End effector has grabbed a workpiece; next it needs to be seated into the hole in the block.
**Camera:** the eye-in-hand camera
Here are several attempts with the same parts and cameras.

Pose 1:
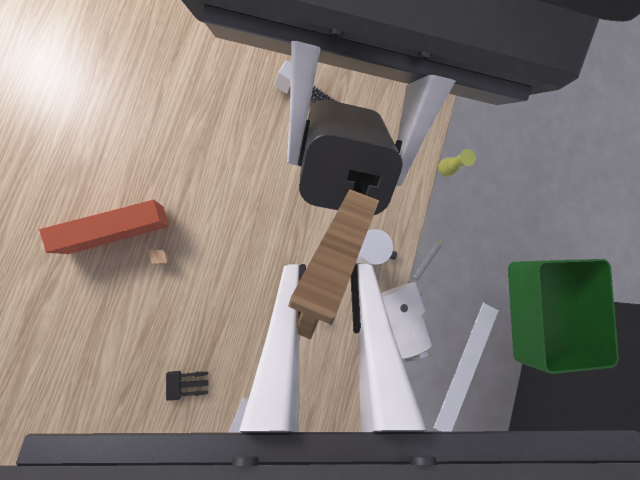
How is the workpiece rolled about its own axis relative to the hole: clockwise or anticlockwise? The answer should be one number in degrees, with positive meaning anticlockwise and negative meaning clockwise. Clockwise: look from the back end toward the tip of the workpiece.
-2
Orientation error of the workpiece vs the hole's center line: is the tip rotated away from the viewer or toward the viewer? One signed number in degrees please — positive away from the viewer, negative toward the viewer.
+4
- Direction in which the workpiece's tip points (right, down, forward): [0.29, -0.53, 0.79]

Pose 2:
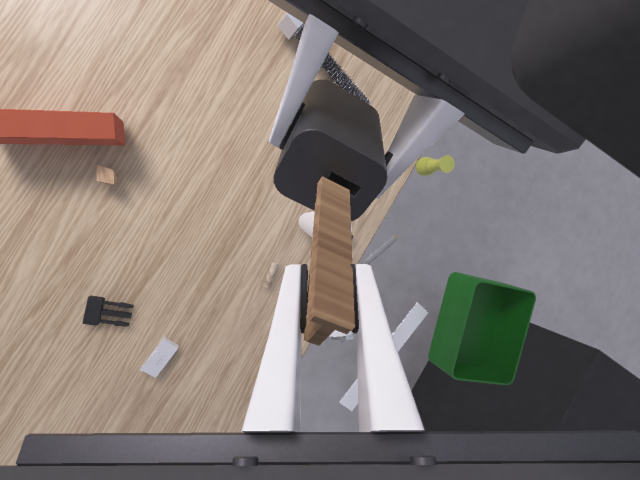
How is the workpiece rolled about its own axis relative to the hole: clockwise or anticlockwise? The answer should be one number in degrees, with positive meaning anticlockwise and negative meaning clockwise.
0
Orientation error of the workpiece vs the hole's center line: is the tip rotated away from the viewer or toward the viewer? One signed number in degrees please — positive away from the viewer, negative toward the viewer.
0
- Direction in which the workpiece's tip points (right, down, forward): [0.04, -0.65, 0.76]

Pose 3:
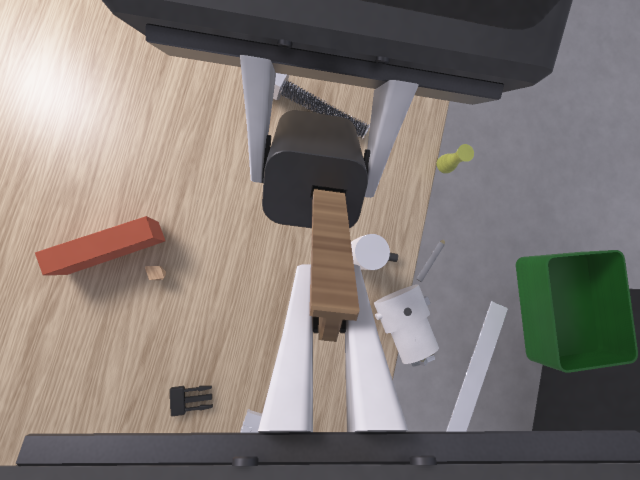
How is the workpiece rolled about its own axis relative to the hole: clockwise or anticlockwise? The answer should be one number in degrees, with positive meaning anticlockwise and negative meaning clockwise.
0
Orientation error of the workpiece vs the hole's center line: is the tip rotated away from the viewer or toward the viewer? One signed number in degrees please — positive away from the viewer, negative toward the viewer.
0
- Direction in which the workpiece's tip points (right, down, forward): [0.00, -0.56, 0.83]

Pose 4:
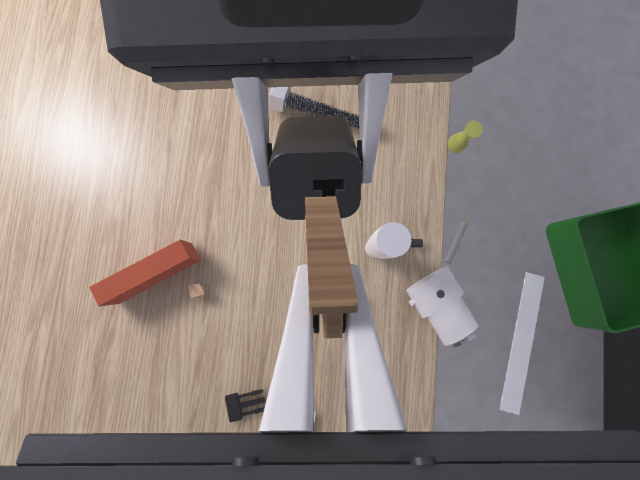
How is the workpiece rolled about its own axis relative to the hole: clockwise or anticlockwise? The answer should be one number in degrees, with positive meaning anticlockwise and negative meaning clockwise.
-1
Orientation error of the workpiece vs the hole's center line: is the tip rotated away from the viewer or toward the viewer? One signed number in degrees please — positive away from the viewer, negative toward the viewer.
+3
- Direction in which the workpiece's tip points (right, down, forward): [-0.05, -0.51, 0.86]

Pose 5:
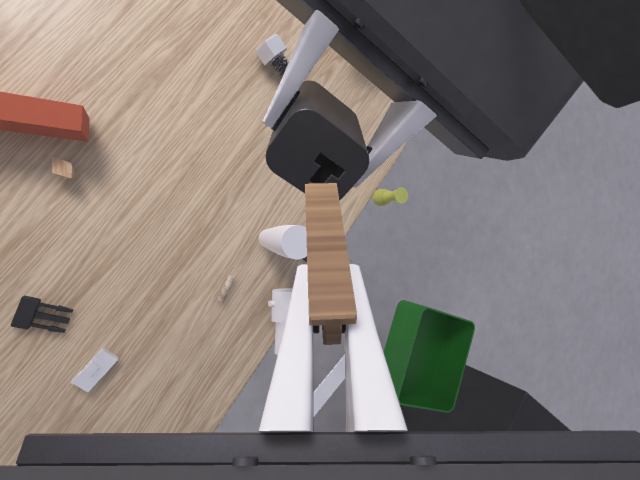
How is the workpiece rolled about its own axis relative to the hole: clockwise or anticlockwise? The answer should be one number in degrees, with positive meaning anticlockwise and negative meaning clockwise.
+37
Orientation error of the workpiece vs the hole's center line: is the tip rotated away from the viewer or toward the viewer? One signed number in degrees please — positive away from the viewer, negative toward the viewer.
-5
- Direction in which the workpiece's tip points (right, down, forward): [-0.05, -0.63, 0.77]
